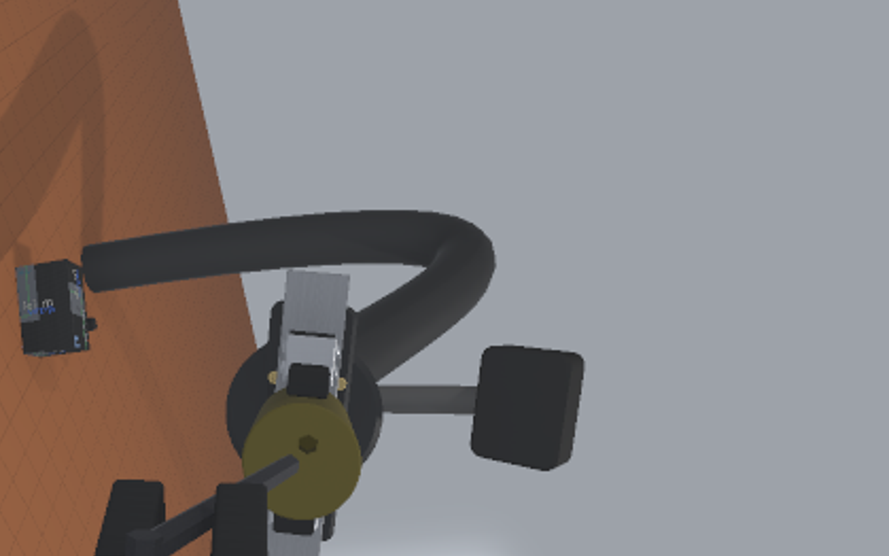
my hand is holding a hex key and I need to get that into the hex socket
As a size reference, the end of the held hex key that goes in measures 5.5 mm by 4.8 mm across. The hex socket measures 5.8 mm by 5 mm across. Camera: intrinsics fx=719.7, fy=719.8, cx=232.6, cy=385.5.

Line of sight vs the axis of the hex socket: 11°
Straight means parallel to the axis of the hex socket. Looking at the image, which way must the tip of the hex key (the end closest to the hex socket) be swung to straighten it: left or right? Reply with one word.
left
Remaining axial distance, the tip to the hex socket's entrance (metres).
Can't tell exactly when looking along the axis: about 0.0230 to 0.0450 m. A side view would help.
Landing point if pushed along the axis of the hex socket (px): [292, 444]
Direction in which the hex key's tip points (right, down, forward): [0.36, -0.07, 0.93]
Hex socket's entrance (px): [307, 444]
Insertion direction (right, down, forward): [0.10, -0.10, 0.99]
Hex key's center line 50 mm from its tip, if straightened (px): [283, 522]
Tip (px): [290, 464]
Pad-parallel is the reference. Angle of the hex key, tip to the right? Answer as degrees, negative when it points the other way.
19
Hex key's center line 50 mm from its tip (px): [214, 510]
